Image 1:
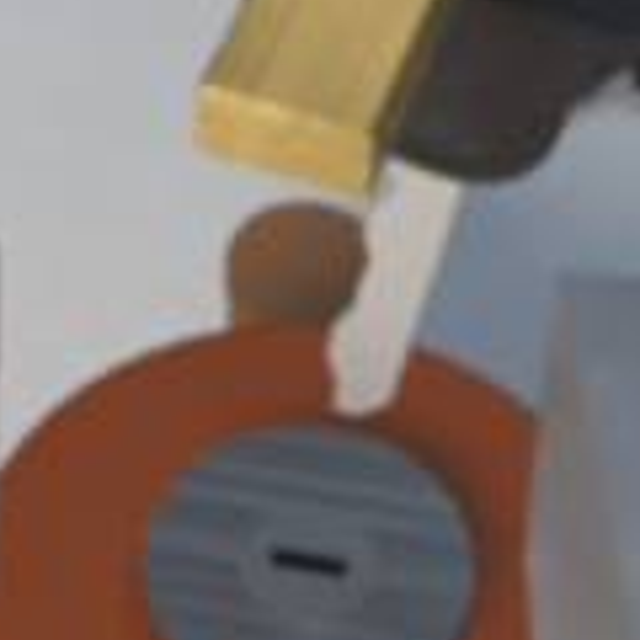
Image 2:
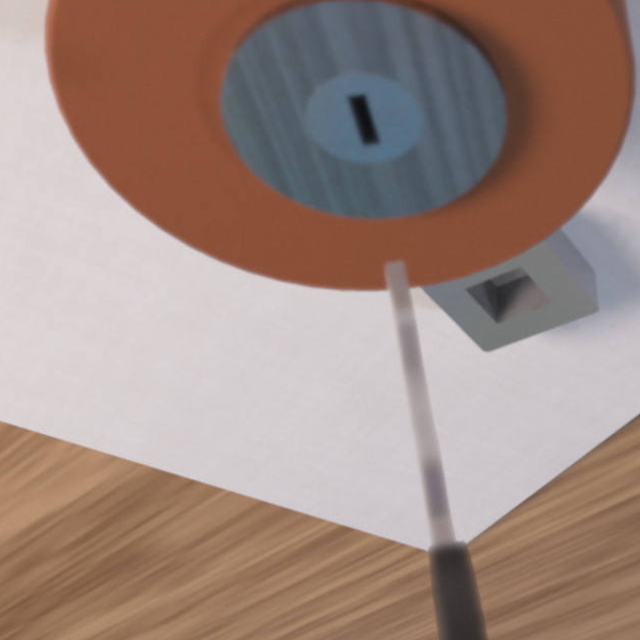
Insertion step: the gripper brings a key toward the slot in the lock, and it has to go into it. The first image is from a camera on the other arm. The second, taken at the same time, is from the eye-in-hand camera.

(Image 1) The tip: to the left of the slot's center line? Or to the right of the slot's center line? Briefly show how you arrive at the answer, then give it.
Tip at [347, 404], slot at [308, 562]
Gap along the axis ≈ 21.2 mm
Pushed straight in, it lands at [335, 530]
Its miss has a component of 24.7 px to the right
Scale that way ≈ 10.38 px/mm
Offset = 24.7 / 10.38 = 2.4 mm
Final answer: Right
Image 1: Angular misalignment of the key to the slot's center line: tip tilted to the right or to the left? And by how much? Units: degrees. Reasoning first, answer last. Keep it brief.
Tip at [347, 404]
30 mm back along its center line: [425, 165]
If it were straight, that would be at [365, 195]
The difference has a component of 57.5 px to the right
At about 12.06 px/mm, that's 57.5 / 12.06 = 4.8 mm
Its tail end leans asin(4.8 / 30) = 9° that way, so its tip points to the left
Final answer: Left, 9°
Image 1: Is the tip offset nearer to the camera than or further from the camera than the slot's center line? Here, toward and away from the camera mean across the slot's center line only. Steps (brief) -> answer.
Image 1: tip at [347, 404], slot at [308, 562]
Image 2: tip at [394, 268], slot at [364, 120]
Let g be the gap along the axis, d the offset away from image 1's camera, and s the offset to the right in image 1
s ≈ 2.4 mm
In image 1 it looks 14.5 mm out along the axis: 0.53 g + 0.85 d - 0.01 s = 14.5
In image 2 it looks 14.3 mm out along the axis: 0.66 g - 0.31 d + 0.69 s = 14.3
Solving: g = 21.0 mm, d = 4.0 mm
Final answer: Further
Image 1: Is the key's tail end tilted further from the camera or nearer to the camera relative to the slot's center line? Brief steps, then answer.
If it were straight, the key would be seen about 35° from end-on
It's seen about 44° from end-on
Its tail end leans 44 - 35 = 9° further from the camera, so its tip points nearer to the camera
Final answer: Further
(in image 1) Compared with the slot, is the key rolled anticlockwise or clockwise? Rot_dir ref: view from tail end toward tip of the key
Clockwise
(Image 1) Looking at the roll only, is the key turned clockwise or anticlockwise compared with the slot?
Clockwise
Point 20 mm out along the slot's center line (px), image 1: [317, 445]
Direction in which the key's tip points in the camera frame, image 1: [-0.21, 0.71, 0.67]
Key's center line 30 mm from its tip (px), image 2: [445, 552]
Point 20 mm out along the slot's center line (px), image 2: [350, 251]
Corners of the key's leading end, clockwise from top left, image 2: [385, 263], [403, 260], [404, 273], [386, 275]
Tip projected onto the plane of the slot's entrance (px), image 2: [404, 128]
